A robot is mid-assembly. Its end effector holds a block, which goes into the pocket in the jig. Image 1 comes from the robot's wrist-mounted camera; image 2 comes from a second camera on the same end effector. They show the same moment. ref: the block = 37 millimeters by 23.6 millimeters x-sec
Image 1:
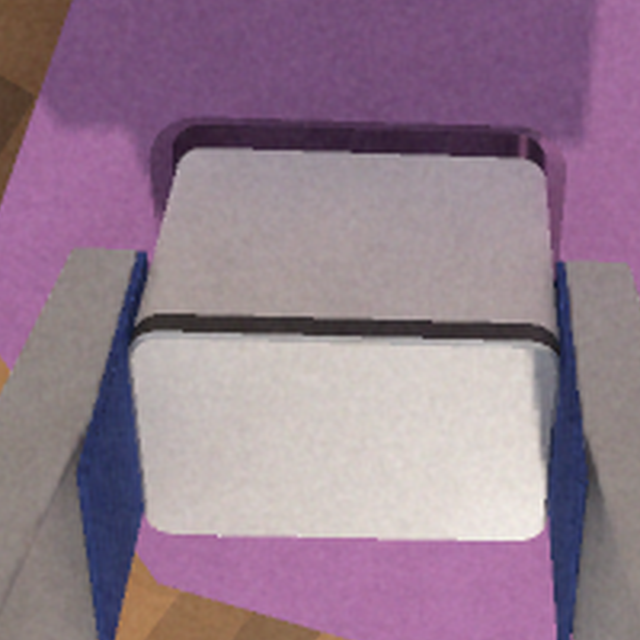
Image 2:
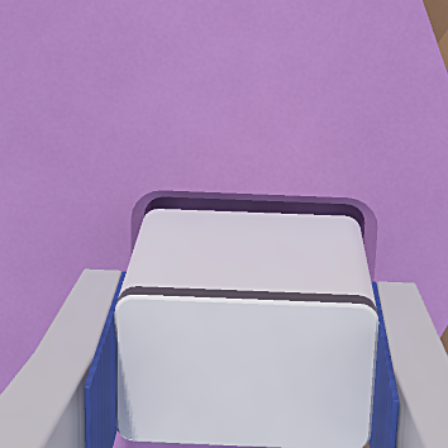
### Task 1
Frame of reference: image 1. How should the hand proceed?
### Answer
It's lined up and straight, so guide it straight in.
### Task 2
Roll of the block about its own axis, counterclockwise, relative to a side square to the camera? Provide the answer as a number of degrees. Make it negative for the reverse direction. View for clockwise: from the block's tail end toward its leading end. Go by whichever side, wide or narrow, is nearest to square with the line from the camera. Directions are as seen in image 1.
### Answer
+4
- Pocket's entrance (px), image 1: [359, 241]
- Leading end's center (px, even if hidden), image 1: [362, 248]
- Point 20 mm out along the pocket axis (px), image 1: [350, 359]
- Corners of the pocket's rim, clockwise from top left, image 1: [167, 133], [549, 144], [534, 339], [183, 331]
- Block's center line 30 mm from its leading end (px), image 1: [346, 438]
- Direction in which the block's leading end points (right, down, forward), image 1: [-0.03, -0.58, 0.81]
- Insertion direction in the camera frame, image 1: [-0.03, -0.58, 0.81]
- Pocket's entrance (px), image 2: [252, 271]
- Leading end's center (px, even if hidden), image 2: [249, 274]
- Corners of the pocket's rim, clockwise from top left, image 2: [142, 200], [367, 209], [358, 340], [142, 330]
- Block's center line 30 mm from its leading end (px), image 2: [244, 372]
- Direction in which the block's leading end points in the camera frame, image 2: [0.03, -0.26, 0.97]
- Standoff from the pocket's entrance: 1.3 mm
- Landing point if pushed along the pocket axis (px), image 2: [250, 271]
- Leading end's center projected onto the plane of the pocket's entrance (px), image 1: [363, 241]
